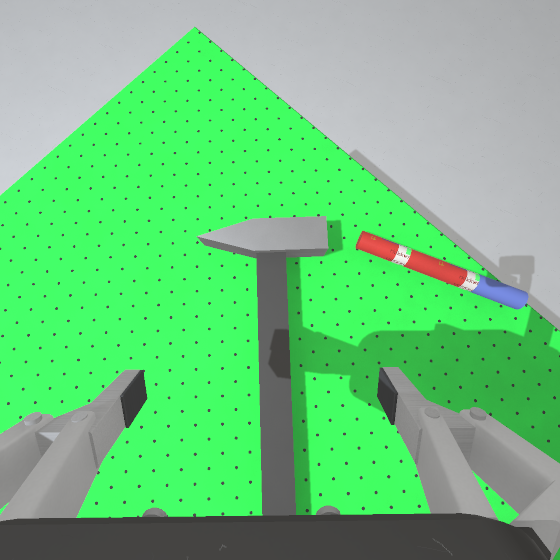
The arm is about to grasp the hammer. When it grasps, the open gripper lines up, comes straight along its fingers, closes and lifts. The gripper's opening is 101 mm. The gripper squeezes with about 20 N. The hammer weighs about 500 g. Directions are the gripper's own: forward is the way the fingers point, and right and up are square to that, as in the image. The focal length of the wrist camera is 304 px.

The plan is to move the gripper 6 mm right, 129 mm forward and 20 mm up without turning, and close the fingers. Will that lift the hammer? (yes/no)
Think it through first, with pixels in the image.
Open fingertips: (215, 269) and (337, 268)
Their height above the table: 10 mm
Way in: clear.
The fingers overlap it by 14 mm from their tips.
Width at the pads: 23 mm
Once gripped, the pads press on it head-on.
Weight: about 500 g
Center of mass: (275, 256)
The pads can hold that.
Answer: yes
